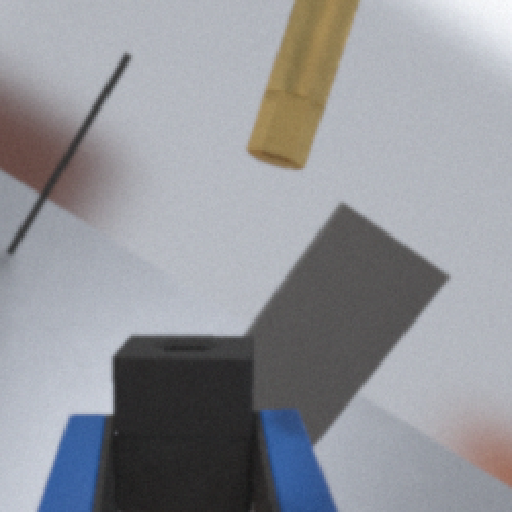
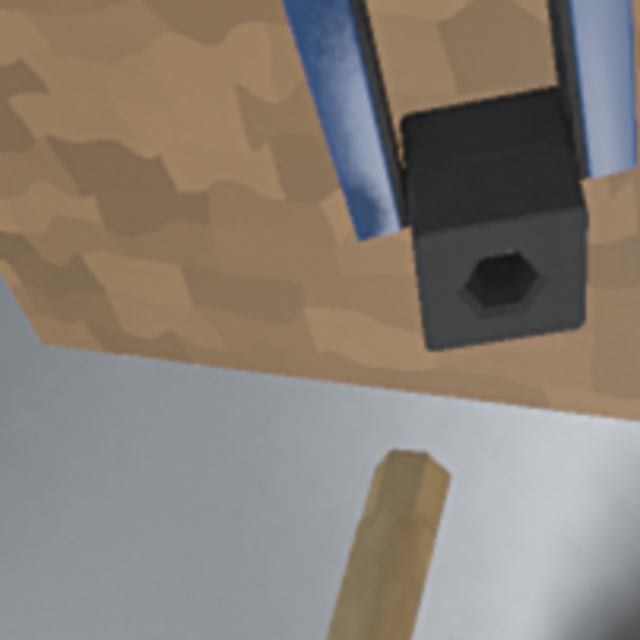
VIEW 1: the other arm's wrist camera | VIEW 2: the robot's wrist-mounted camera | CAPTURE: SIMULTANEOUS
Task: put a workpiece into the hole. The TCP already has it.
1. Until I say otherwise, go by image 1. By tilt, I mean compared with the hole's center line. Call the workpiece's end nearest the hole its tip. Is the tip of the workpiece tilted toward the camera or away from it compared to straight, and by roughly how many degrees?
Toward the camera, 5°
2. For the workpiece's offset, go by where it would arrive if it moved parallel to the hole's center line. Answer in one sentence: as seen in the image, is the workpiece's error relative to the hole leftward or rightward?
Its error is rightward.
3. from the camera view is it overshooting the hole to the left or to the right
to the right
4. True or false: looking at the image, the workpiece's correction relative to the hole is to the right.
False
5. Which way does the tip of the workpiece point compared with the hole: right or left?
Left
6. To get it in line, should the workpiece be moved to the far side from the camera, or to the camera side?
To the far side from the camera, 1.1 mm.
